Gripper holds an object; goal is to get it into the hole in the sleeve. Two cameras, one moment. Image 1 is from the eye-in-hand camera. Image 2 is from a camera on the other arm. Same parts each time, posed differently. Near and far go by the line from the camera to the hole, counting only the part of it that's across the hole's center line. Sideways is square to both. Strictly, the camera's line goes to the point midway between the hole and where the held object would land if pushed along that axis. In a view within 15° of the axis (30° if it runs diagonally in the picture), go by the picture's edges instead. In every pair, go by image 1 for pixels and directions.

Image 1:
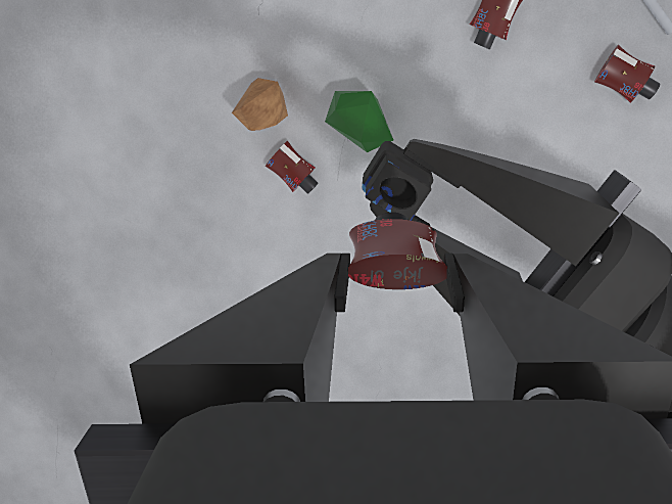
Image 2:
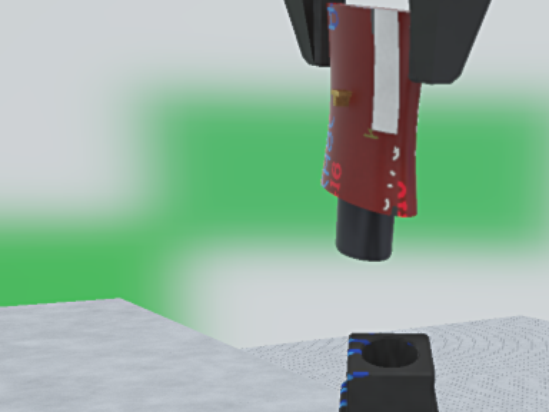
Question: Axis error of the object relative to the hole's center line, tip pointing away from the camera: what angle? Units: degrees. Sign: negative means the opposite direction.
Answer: +2
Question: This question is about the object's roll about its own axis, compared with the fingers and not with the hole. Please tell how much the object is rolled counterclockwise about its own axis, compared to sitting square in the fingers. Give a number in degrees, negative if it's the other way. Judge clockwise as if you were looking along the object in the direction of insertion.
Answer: -1
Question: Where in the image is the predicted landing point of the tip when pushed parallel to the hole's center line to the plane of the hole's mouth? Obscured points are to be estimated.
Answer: [390, 204]

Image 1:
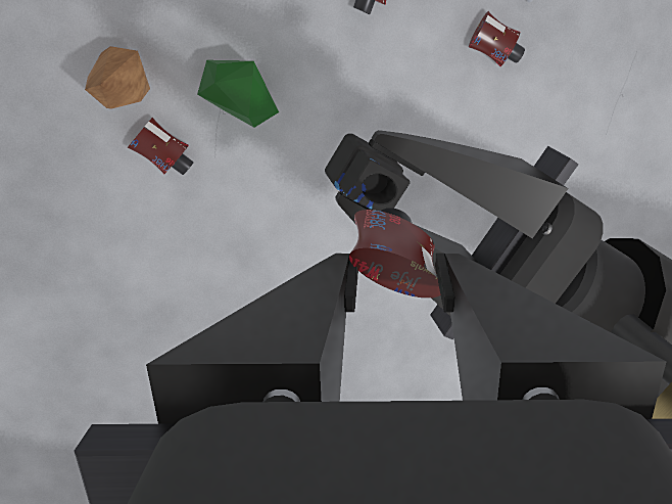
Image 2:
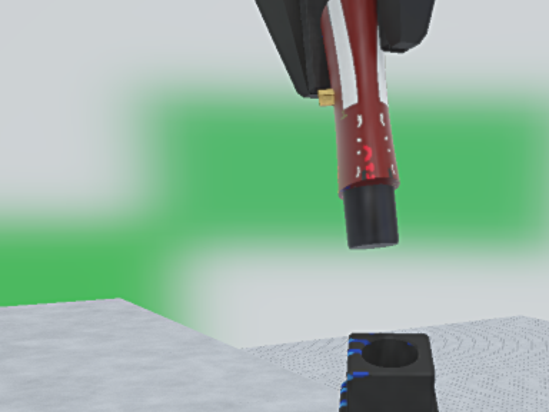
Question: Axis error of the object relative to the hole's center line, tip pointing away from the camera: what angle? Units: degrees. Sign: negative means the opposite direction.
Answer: +17
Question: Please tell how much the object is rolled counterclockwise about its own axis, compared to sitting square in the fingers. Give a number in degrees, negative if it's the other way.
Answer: -25
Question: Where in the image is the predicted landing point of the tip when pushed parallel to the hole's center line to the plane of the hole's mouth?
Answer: [374, 196]

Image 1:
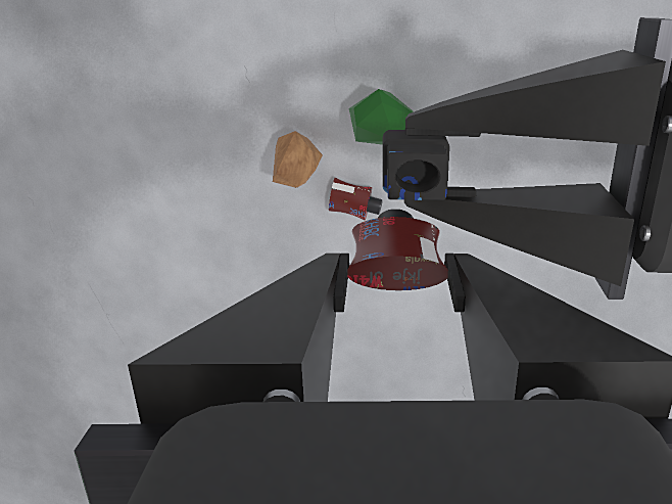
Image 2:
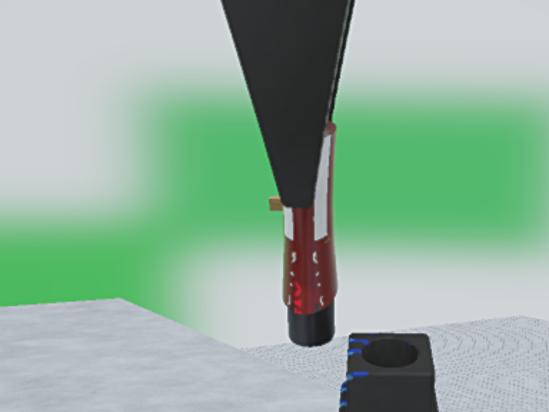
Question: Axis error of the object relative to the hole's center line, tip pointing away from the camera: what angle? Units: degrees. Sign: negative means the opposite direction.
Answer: 0
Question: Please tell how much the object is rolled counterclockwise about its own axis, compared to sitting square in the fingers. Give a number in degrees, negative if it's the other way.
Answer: 0
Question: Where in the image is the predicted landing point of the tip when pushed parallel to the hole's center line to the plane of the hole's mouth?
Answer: [395, 220]
